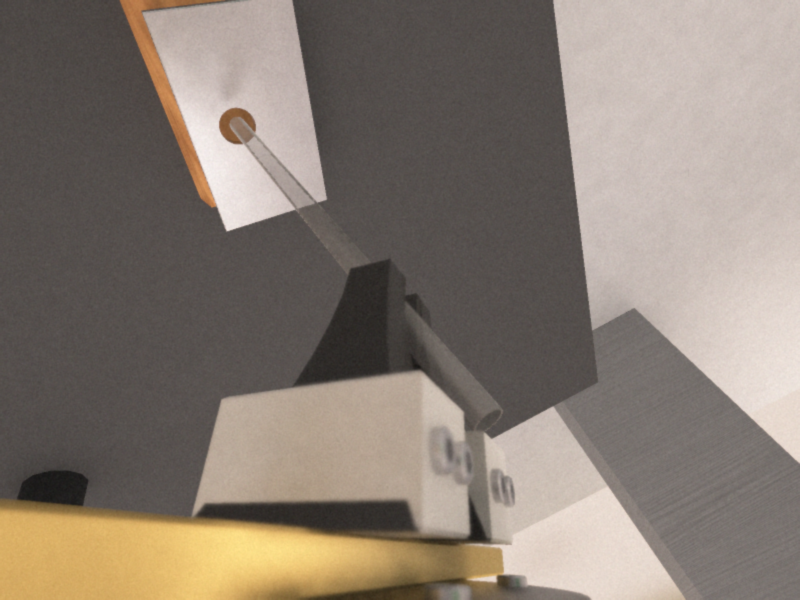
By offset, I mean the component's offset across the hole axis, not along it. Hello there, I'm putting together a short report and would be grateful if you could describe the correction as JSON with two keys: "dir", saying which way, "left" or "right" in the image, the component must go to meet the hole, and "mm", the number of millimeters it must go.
{"dir": "right", "mm": 3.2}

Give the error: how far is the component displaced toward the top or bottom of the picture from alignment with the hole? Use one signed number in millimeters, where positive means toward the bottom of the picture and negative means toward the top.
-7.2 mm

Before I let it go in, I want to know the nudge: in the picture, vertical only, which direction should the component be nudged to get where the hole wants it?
Down

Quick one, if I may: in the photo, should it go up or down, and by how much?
Down, 7.2 mm
